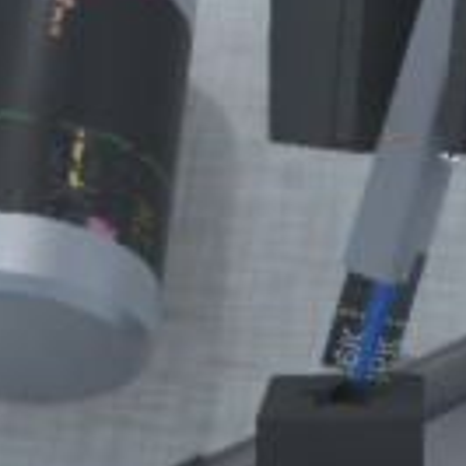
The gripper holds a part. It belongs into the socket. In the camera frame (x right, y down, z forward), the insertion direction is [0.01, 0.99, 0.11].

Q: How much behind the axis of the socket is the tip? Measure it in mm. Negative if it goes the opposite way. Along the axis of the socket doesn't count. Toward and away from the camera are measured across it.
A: 5.1

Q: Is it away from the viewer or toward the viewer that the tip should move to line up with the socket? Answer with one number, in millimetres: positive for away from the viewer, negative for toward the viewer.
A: -5.1

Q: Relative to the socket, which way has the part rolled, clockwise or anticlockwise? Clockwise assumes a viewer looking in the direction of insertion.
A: Clockwise

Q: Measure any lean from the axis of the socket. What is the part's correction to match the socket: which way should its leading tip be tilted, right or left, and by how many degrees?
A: Right, 17 degrees

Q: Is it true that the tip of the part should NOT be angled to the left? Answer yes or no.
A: yes
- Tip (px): (353, 369)
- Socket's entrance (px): (343, 395)
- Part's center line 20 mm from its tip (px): (406, 187)
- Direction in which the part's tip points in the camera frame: [-0.28, 0.95, 0.10]
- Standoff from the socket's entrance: 1.3 mm
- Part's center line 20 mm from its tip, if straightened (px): (350, 179)
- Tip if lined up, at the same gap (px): (343, 383)
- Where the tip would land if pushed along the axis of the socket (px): (353, 381)
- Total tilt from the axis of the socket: 17 degrees
